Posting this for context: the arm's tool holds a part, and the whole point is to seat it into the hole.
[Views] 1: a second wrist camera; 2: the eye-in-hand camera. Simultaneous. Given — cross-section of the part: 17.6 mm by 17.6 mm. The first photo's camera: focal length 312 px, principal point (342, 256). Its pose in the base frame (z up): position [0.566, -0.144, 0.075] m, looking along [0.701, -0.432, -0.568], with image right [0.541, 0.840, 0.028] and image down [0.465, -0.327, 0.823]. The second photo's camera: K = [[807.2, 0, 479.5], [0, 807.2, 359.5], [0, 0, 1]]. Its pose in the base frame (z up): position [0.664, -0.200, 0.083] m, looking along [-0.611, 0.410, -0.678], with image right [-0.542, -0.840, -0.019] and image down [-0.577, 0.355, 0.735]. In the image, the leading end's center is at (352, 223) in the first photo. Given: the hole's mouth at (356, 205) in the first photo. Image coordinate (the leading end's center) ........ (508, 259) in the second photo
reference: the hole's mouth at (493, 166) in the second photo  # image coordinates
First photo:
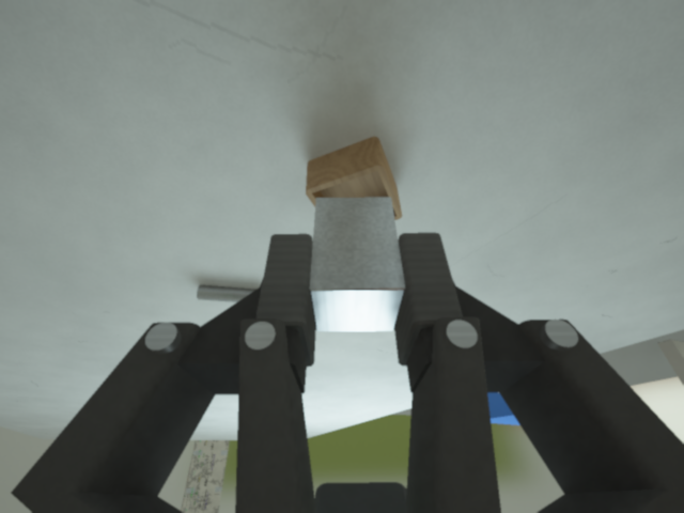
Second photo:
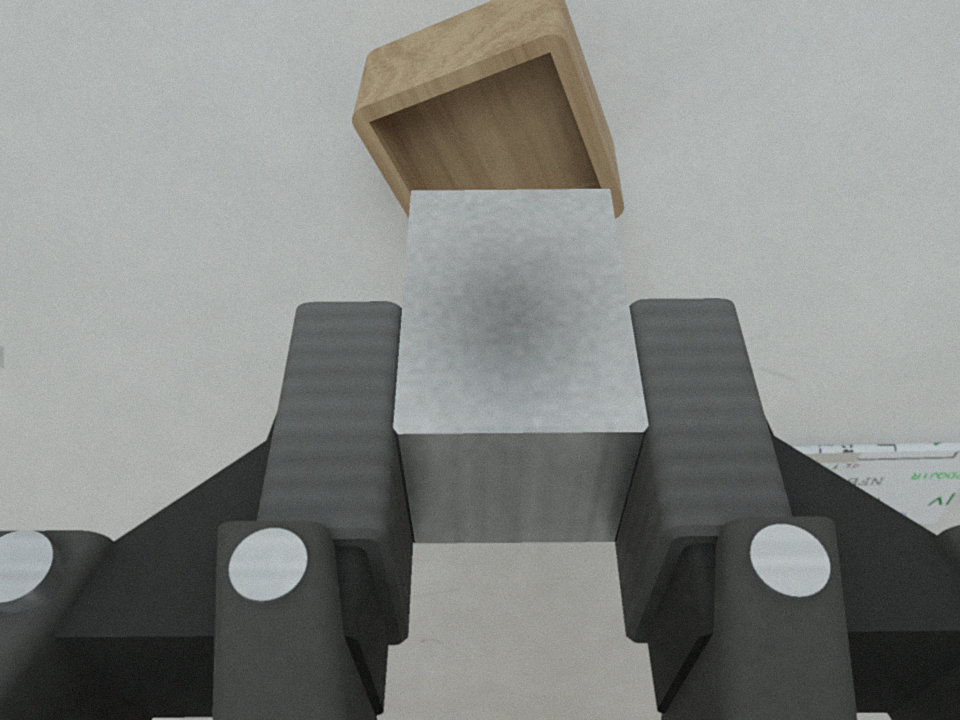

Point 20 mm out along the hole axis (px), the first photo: (360, 263)
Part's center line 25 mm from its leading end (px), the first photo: (356, 309)
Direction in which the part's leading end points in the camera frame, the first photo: [0.00, -0.78, 0.62]
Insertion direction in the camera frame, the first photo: [-0.03, -0.82, 0.57]
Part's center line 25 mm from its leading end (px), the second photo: (517, 484)
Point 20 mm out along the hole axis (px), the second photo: (492, 300)
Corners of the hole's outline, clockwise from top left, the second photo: (368, 122), (550, 52), (608, 208), (448, 259)
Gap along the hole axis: 10.0 mm
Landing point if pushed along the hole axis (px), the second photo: (508, 197)
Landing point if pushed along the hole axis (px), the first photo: (351, 195)
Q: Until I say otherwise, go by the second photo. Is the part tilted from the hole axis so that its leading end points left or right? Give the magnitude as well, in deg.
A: Left, 1°
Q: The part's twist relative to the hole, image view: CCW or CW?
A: CW
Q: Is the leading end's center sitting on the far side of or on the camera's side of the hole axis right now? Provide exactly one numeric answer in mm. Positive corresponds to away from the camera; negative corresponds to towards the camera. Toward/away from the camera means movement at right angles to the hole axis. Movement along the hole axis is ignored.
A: 3.8
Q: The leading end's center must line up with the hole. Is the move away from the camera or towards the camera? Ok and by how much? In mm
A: Towards, 3.8 mm
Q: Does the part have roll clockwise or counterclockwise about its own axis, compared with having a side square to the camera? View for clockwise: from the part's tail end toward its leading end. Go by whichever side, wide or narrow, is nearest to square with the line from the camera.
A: Clockwise
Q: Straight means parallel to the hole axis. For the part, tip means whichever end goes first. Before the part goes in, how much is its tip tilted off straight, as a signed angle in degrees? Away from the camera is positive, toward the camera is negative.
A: -4°
